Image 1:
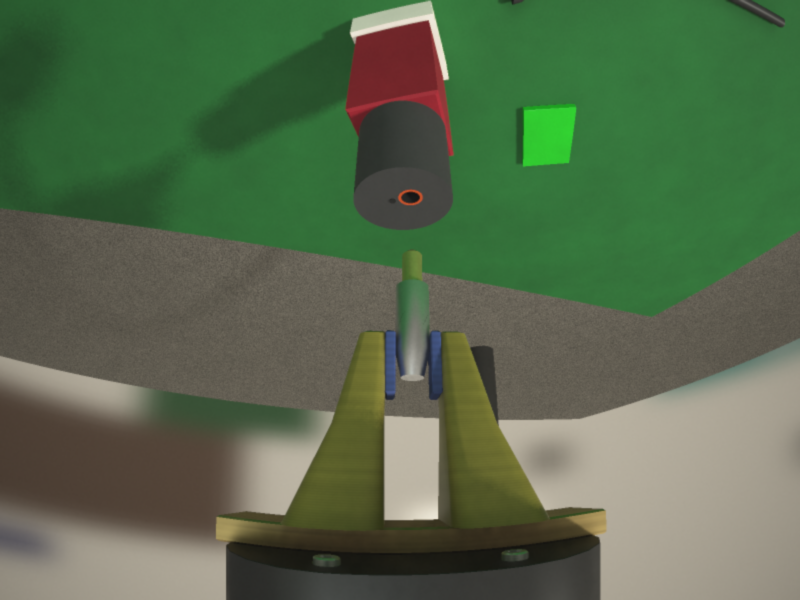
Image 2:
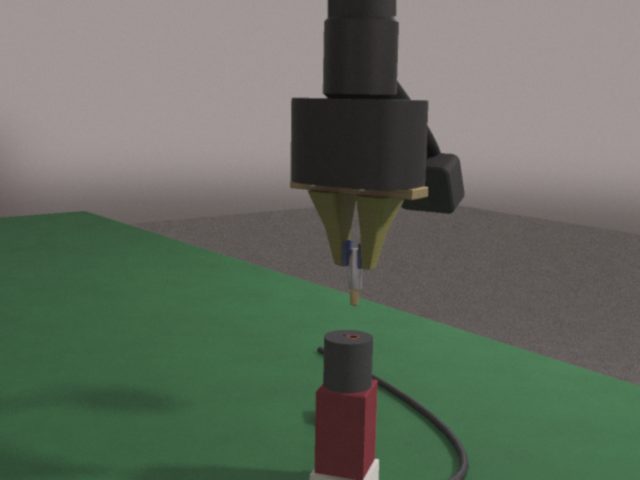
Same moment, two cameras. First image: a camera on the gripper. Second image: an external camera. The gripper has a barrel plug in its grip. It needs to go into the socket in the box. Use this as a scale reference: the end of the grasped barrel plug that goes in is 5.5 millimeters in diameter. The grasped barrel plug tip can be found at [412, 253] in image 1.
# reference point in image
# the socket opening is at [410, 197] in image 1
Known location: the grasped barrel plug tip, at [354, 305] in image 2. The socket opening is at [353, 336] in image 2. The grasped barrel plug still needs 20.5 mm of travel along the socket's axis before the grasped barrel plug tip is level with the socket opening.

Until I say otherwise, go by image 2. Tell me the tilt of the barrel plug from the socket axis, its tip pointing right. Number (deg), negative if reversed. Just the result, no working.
-0.1
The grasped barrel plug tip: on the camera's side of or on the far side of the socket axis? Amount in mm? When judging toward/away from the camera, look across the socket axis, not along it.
0 mm
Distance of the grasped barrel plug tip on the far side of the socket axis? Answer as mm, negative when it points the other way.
0
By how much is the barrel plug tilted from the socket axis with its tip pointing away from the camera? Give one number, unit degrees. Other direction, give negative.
-1.7
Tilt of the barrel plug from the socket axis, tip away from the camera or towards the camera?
towards
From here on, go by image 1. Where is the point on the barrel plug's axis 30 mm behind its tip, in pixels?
[412, 354]
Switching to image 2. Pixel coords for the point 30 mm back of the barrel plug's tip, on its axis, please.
[355, 258]
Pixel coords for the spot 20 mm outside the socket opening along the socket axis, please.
[354, 306]
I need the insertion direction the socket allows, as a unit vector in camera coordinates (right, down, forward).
[-0.02, 0.98, 0.19]
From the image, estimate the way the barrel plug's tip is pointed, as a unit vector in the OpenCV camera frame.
[-0.02, 0.99, 0.16]
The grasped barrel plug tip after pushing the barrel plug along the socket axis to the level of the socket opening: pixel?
[353, 336]
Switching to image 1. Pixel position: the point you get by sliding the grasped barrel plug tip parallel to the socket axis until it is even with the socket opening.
[410, 197]
